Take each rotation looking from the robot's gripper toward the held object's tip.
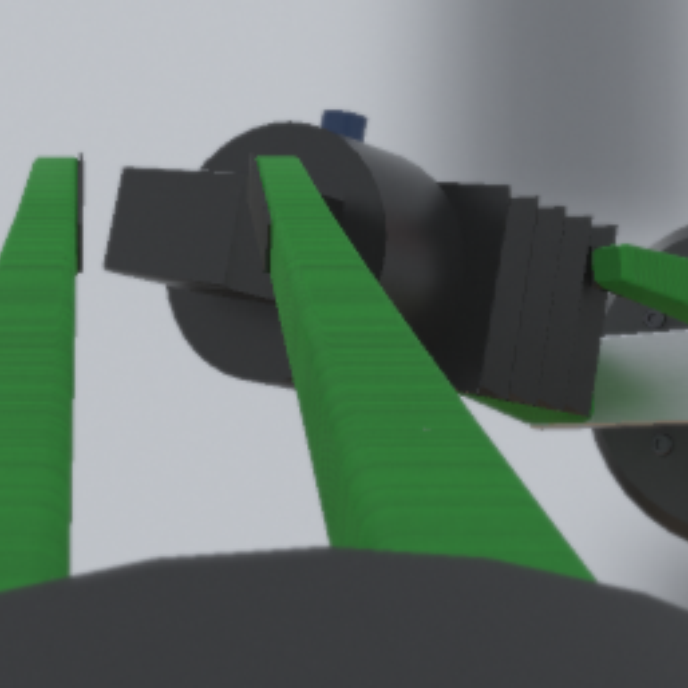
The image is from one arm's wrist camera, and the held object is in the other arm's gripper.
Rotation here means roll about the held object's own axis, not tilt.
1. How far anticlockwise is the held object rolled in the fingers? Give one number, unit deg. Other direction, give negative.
+12
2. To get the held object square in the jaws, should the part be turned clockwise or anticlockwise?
Clockwise
